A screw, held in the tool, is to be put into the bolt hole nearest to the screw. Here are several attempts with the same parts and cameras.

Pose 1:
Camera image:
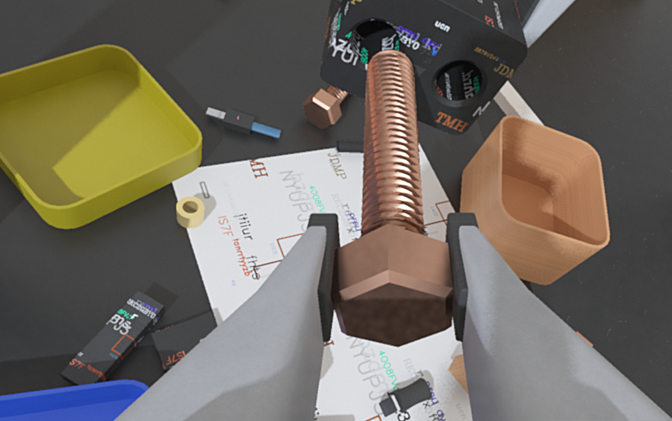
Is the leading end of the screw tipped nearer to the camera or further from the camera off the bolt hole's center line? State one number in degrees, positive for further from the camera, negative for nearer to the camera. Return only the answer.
+5
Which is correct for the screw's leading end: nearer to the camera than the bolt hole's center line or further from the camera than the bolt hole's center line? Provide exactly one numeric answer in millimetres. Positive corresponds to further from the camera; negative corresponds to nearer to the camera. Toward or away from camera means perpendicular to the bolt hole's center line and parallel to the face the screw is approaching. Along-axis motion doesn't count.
+7
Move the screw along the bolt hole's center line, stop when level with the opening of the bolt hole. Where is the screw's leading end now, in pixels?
(390, 62)

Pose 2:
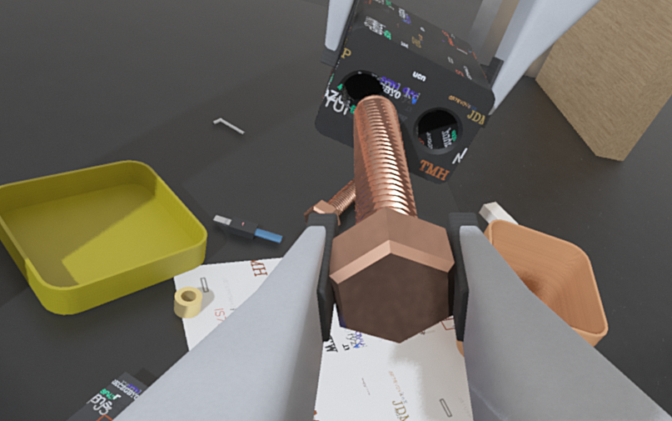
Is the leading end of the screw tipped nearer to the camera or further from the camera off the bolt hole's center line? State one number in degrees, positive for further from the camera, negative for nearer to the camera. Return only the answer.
0
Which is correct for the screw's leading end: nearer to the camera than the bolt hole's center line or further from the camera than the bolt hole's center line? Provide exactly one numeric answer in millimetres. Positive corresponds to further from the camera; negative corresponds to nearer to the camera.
+1
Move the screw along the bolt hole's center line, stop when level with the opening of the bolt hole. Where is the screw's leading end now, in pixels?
(376, 99)

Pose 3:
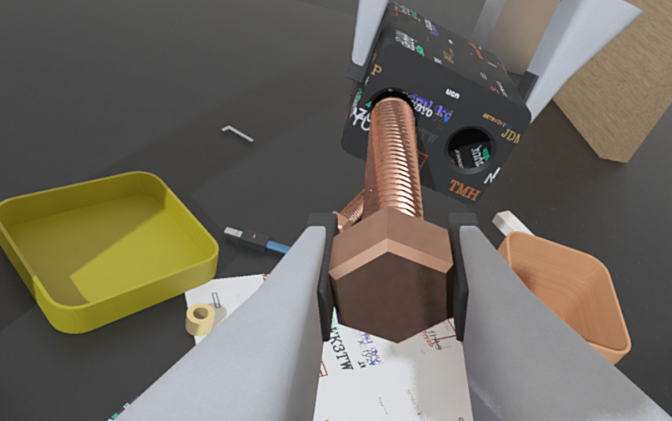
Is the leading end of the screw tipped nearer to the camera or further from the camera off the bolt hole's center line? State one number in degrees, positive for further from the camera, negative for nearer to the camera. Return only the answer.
0
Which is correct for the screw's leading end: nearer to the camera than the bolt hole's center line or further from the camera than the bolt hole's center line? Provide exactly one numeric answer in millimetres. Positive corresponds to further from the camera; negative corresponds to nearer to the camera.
0
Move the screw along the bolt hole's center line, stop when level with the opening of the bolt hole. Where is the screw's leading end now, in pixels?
(392, 114)

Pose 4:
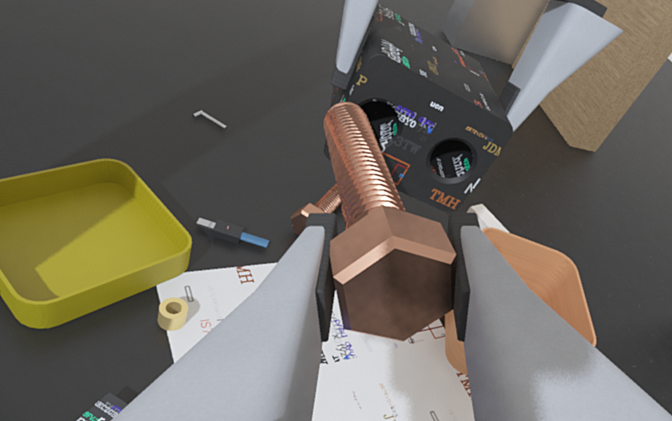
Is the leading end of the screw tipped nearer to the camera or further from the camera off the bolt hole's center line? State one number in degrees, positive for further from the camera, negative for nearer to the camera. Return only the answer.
+4
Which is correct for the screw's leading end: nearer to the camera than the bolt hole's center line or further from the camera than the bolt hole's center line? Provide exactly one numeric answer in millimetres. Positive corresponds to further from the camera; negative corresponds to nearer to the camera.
-2
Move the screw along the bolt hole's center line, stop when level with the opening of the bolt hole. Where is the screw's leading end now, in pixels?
(345, 119)

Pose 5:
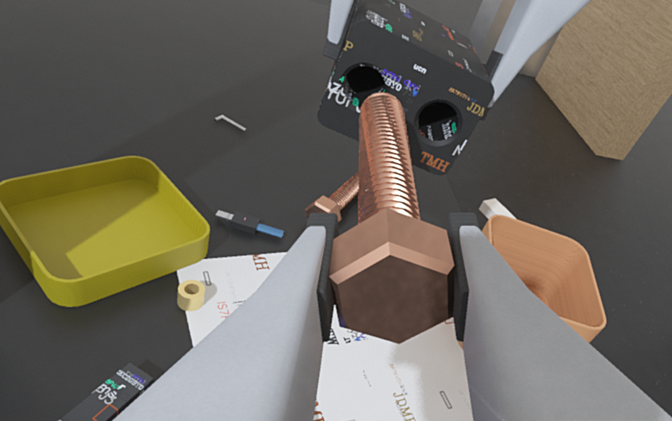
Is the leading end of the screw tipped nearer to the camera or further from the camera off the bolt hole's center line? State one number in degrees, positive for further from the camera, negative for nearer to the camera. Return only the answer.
-1
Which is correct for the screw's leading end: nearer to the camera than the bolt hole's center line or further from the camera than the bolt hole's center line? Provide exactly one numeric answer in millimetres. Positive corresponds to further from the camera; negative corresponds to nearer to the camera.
+1
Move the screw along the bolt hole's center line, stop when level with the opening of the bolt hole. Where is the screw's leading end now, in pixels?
(382, 91)

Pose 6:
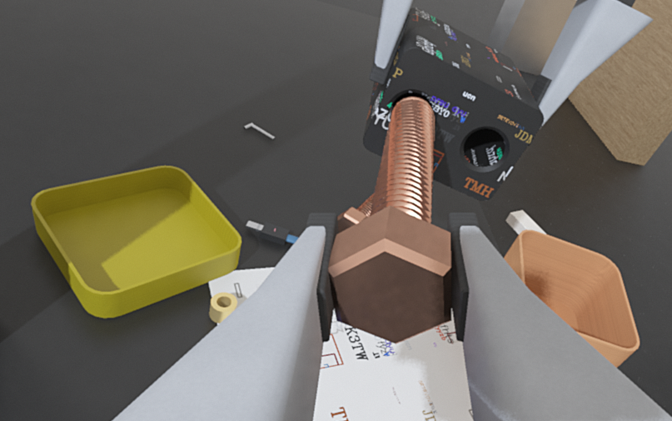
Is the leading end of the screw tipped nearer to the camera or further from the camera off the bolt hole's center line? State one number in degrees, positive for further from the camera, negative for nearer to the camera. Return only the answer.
0
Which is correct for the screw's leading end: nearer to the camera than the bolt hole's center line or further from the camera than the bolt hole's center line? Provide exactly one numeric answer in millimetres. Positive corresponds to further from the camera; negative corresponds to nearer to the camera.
-6
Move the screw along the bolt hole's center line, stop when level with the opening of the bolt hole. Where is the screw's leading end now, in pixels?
(412, 103)

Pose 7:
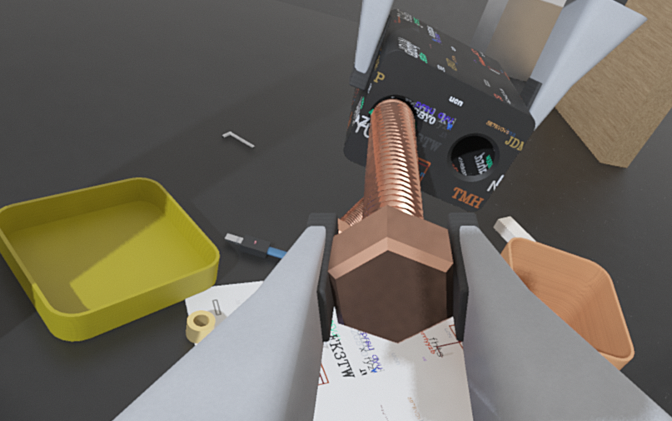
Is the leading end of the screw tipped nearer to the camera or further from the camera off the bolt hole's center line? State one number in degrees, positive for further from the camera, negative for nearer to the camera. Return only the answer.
0
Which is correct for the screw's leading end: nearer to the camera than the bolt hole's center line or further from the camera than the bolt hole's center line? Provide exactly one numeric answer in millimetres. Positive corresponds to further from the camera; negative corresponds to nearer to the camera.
-1
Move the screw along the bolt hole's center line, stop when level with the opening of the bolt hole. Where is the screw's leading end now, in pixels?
(392, 119)

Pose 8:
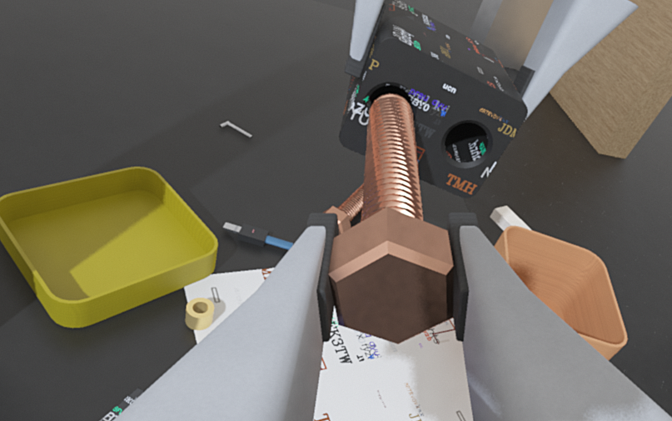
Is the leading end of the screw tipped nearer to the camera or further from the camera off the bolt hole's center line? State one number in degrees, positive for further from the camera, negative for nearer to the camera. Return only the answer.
-1
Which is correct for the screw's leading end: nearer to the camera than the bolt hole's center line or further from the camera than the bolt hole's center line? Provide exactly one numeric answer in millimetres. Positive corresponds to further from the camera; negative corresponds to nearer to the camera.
0
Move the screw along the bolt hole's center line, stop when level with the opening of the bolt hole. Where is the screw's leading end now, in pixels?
(390, 108)
